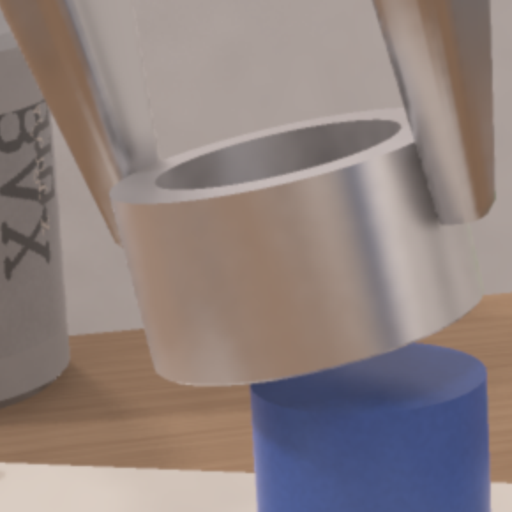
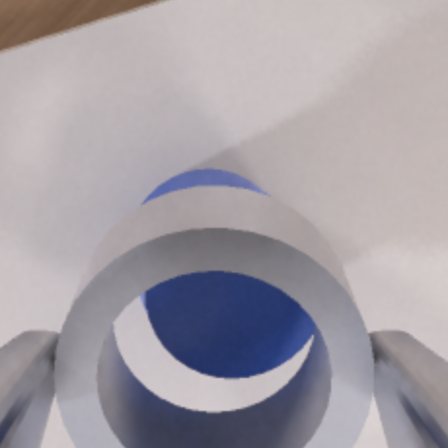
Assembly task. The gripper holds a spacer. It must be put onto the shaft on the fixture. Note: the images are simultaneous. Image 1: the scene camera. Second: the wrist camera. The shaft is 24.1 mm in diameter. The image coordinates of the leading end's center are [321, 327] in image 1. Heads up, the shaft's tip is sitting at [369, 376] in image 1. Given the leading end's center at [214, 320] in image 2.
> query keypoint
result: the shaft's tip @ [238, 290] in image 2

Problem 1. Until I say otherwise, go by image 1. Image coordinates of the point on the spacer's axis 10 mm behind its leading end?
[298, 233]
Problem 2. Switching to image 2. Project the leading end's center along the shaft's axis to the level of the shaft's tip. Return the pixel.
[207, 308]
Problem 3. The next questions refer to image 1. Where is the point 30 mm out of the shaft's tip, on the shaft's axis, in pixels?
[356, 87]
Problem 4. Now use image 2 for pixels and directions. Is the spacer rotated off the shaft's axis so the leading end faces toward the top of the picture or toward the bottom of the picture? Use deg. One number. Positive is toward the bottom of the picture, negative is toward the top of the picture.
-4
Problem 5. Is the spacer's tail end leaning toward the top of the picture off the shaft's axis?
no
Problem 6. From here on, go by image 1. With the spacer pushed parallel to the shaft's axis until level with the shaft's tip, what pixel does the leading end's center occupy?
[323, 377]
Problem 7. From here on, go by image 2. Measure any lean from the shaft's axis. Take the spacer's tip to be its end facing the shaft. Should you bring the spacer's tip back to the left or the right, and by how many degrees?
The left, 10°
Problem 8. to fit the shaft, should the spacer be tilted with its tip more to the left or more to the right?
left
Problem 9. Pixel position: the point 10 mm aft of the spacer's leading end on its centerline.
[214, 352]
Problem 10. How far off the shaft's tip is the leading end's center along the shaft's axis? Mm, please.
5 mm
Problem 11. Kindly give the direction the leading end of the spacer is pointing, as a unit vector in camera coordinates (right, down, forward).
[0.00, -0.37, 0.93]
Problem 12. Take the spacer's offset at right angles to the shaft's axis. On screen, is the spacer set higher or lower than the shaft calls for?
lower
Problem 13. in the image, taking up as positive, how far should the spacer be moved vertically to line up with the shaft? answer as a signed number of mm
+2 mm
